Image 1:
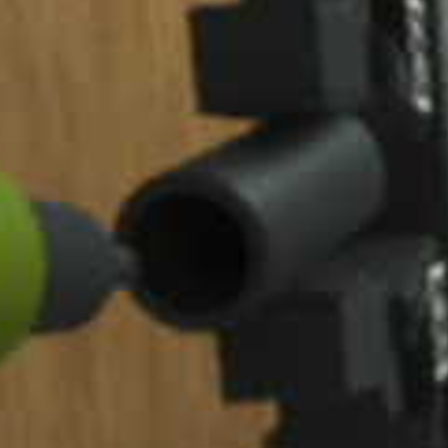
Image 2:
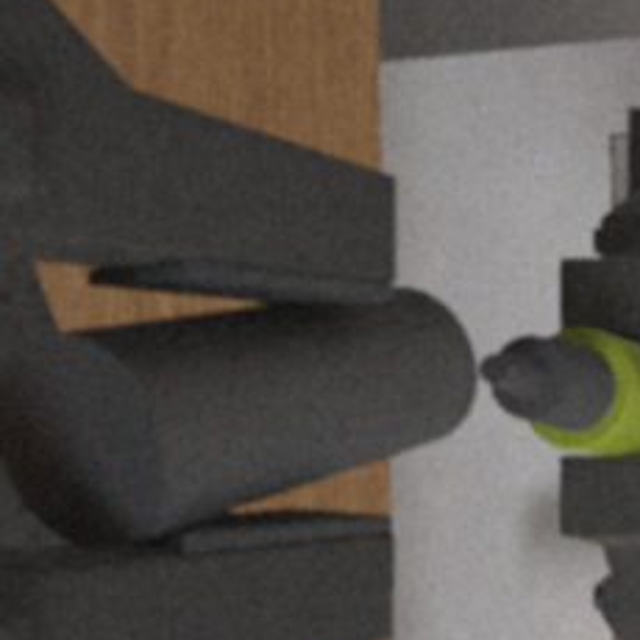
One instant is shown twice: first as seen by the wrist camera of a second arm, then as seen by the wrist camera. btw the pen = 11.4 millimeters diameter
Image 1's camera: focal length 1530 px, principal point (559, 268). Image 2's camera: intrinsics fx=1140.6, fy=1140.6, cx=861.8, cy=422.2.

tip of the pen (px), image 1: (120, 268)
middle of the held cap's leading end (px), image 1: (189, 254)
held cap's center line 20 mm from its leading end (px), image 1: (268, 205)
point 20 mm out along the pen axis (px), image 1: (240, 268)
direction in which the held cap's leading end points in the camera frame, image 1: [-0.19, 0.27, -0.94]
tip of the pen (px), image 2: (492, 368)
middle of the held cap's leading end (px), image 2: (411, 365)
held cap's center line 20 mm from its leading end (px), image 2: (253, 402)
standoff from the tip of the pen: 13 mm
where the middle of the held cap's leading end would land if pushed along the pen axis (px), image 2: (481, 380)
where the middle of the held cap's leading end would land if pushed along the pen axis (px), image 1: (106, 253)
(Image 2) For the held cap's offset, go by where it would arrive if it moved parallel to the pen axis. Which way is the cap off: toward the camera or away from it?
Away from the camera, 1 mm.
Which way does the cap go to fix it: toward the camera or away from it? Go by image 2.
Toward the camera, 1 mm.
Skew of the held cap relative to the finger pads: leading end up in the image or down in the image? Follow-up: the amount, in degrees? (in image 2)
up, 11°
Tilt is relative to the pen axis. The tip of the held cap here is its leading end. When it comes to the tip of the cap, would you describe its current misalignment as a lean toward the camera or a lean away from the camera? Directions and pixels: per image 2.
Toward
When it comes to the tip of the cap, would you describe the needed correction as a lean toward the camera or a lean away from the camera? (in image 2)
Away
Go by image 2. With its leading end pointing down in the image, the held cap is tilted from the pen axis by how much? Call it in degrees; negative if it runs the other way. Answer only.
-17
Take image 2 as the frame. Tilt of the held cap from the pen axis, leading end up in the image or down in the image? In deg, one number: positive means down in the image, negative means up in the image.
-17
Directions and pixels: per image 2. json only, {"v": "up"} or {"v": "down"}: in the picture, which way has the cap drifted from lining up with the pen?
{"v": "down"}
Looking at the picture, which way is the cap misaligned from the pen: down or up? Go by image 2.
Down
